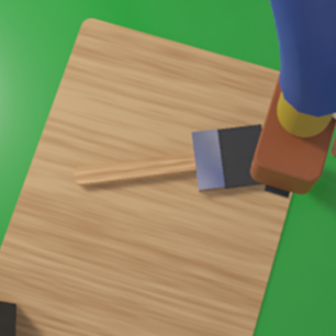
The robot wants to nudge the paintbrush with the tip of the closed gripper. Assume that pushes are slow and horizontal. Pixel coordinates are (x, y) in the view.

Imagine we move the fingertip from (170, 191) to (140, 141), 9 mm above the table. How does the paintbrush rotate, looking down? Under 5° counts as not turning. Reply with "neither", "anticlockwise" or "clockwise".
clockwise
